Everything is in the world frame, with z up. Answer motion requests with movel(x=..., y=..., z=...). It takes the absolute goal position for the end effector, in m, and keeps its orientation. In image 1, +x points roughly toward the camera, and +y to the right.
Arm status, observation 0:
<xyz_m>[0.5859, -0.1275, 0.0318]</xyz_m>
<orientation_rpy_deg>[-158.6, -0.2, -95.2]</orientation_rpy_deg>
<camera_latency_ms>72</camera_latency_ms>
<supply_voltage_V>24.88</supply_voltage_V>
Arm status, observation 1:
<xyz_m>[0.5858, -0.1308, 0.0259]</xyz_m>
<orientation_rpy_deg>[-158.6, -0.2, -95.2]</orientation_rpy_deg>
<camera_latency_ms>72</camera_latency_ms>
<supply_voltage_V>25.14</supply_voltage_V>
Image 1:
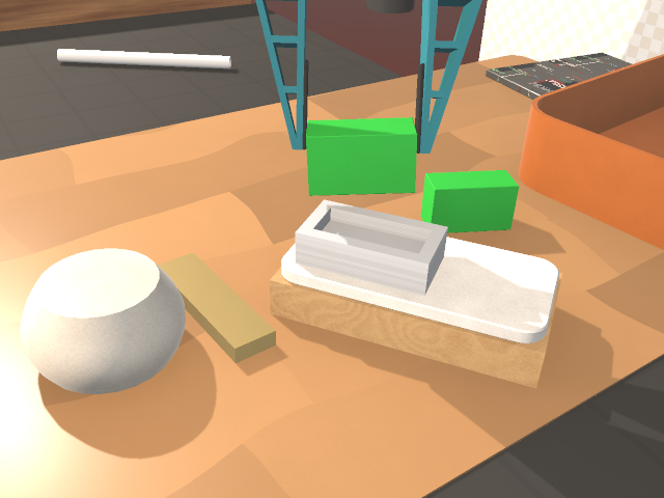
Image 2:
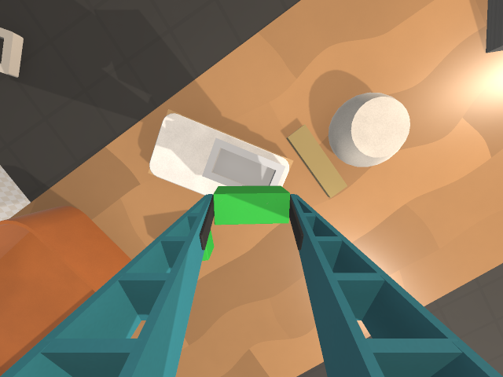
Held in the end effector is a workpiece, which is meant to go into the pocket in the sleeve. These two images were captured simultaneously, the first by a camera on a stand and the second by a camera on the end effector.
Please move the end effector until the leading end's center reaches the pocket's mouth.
movel(x=0.6033, y=-0.1282, z=0.0161)
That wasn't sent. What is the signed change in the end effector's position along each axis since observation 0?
[-0.0001, -0.0033, -0.0059]
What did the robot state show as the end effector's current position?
[0.5858, -0.1308, 0.0259]
